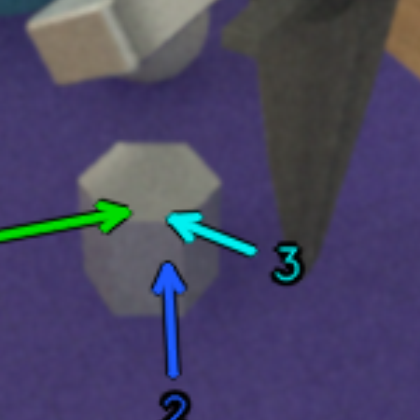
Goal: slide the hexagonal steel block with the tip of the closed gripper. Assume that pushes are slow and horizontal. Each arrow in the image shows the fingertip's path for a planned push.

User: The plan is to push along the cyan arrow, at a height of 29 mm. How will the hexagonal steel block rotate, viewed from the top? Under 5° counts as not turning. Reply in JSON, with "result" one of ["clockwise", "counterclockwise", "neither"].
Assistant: {"result": "neither"}
